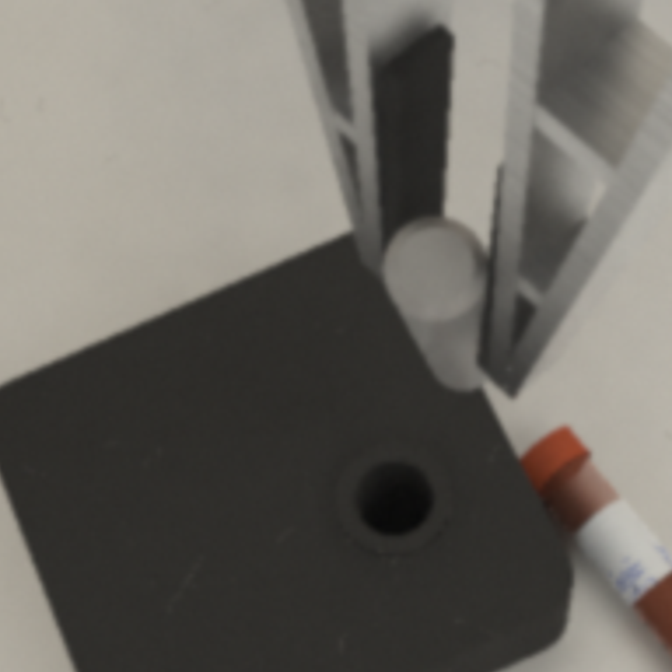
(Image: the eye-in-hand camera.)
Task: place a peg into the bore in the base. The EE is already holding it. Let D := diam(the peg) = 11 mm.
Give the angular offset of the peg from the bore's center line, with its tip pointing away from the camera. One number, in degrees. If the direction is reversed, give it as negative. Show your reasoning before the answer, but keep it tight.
If it were straight, the peg would be seen about 22° from end-on
It's seen about 7° from end-on
Its upper end leans 22 - 7 = 15° towards the camera, so its tip points away from the camera
Answer: 15
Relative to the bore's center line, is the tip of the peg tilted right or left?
right
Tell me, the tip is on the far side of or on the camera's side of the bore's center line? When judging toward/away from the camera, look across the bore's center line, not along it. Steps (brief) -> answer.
Tip at x=464, y=356, bore at x=393, y=497
Gap along the axis ≈ 37.9 mm
Pushed straight in, it lands at x=470, y=434
Its miss has a component of 50.0 px away from the camera
Scale that way ≈ 5.29 px/mm
Offset = 50.0 / 5.29 = 9.5 mm
Answer: far side
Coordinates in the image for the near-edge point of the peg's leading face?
x=468, y=381
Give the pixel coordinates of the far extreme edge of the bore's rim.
x=387, y=461
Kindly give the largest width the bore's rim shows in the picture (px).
78
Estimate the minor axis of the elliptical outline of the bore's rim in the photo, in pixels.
74
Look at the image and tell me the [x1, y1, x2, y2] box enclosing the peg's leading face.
[439, 331, 489, 382]
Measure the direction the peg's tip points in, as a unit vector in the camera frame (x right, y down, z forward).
[0.07, 0.04, 1.00]
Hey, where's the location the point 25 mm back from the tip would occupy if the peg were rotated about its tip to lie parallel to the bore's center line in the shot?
x=459, y=292
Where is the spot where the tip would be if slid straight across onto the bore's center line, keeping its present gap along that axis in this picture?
x=375, y=428
